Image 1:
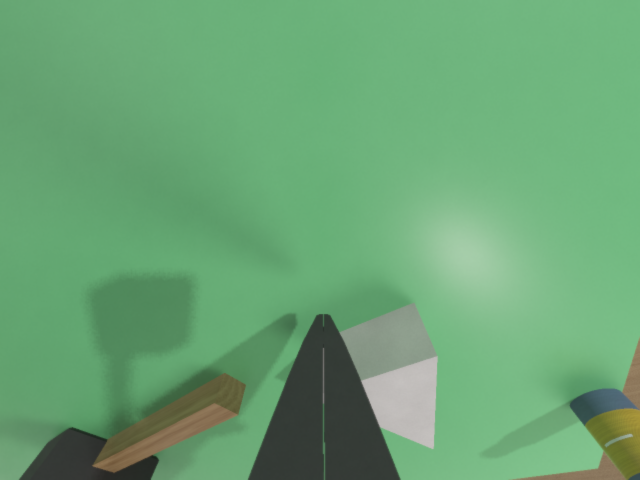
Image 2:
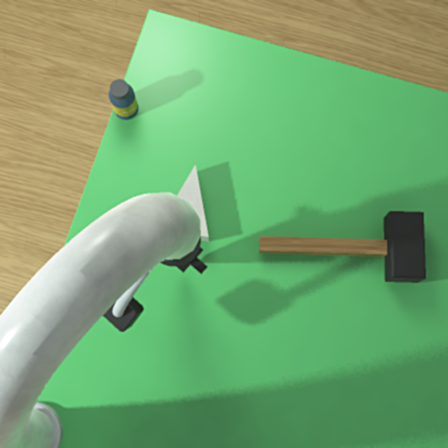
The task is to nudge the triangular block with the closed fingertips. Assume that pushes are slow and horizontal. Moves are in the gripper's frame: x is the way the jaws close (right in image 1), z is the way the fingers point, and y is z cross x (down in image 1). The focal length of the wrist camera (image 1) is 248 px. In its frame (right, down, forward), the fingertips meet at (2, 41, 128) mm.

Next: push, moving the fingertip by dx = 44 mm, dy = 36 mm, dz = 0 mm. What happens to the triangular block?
It slides, and turns clockwise by about 20° (seen from above).

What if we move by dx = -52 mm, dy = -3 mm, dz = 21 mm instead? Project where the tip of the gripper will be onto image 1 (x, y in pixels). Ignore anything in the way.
(233, 287)

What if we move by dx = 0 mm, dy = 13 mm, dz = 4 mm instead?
(323, 330)

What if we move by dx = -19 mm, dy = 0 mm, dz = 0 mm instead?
(286, 318)
